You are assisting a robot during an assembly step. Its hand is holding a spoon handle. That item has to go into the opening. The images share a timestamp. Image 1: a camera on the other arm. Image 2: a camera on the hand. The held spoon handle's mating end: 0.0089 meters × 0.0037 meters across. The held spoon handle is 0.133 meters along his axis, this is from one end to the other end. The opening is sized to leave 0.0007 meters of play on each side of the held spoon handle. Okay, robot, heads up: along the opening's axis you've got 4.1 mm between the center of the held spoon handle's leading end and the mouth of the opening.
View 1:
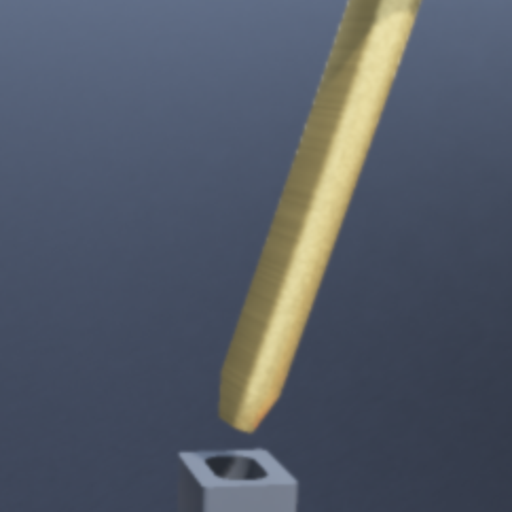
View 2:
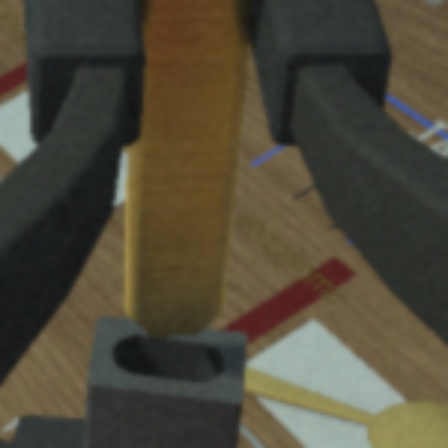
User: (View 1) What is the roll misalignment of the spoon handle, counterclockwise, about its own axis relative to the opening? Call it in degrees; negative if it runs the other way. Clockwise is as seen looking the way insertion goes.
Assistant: 10

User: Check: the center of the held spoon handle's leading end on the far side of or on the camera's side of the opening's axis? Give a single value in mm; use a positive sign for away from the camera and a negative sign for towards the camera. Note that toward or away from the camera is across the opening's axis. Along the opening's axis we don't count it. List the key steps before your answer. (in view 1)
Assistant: View 1: leading end at (235,424), opening at (235,467)
View 2: leading end at (173,325), opening at (168,358)
Let g be the gap along the axis, d the offset away from view 1's camera, and s the offset to the right in view 1
s ≈ -0.1 mm
In view 1 it looks 4.1 mm out along the axis: 0.97 g + 0.23 d = 4.1
In view 2 it looks 0.2 mm across the axis (right is positive): 0.97 d - 0.23 s = 0.2
Solving: g = 4.2 mm, d = 0.2 mm
Final answer: 0.2

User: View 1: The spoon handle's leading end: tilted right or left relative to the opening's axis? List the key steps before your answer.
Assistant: Leading end at (235,424)
30 mm back along its center line: (351,95)
If it were straight, that would be at (245,78)
The difference has a component of 106.7 px right
At about 11.62 px/mm, that's 106.7 / 11.62 = 9.2 mm
Its rear end leans asin(9.2 / 30) = 18° that way, so its leading end points left
Final answer: Left

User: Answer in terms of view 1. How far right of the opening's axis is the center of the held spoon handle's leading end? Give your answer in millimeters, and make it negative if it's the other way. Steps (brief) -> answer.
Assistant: Leading end at (235,424), opening at (235,467)
Gap along the axis ≈ 4.1 mm
Pushed straight in, it lands at (234,466)
Its miss has a component of 1.3 px left
Scale that way ≈ 10.49 px/mm
Offset = 1.3 / 10.49 = 0.1 mm
Final answer: -0.1

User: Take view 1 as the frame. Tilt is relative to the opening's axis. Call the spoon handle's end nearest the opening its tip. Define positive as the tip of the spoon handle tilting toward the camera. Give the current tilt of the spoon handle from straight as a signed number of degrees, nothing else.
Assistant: 4
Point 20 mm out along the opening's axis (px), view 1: (242,249)
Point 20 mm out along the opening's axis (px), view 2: (181,191)
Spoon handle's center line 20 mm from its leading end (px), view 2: (179,211)
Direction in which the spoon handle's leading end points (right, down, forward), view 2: [0.06, 0.63, 0.78]
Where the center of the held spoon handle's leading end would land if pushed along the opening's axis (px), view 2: (170,358)

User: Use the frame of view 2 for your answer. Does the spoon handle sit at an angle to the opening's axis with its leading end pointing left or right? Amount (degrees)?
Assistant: 1 degree right

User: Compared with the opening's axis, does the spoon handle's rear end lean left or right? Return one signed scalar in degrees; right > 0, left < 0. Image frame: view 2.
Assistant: -1
